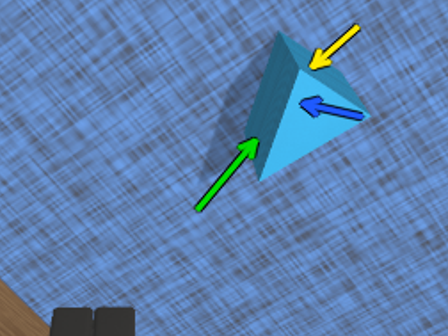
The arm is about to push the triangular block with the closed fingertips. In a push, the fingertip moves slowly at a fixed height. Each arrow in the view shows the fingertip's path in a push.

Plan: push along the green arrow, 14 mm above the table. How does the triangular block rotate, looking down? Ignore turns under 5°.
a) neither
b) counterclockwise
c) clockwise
a
